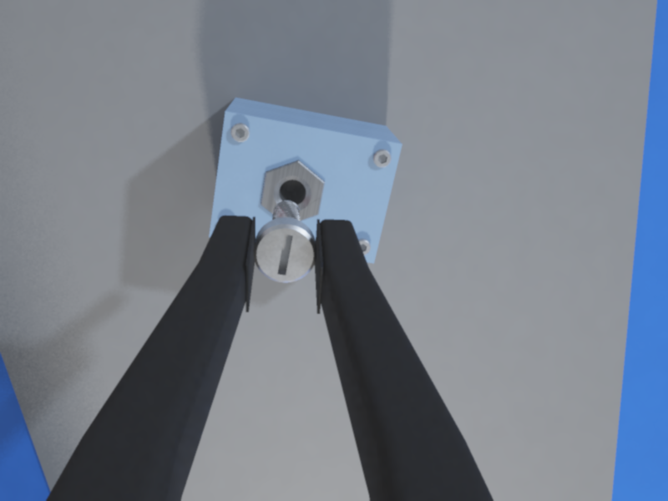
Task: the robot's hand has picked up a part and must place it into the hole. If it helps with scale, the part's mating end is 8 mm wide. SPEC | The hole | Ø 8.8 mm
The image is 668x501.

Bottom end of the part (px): (286, 212)
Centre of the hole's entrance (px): (292, 194)
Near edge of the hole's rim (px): (292, 181)
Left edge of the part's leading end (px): (273, 212)
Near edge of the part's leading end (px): (286, 200)
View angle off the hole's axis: 16°
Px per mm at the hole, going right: 3.1
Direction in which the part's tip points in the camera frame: [-0.06, -0.37, 0.93]
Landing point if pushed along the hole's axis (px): (287, 192)
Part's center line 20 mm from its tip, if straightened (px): (285, 236)
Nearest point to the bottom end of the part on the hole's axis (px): (292, 214)
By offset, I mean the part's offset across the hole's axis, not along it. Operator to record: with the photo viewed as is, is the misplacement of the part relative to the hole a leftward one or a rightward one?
Leftward
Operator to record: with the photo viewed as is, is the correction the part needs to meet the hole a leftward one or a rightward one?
Rightward
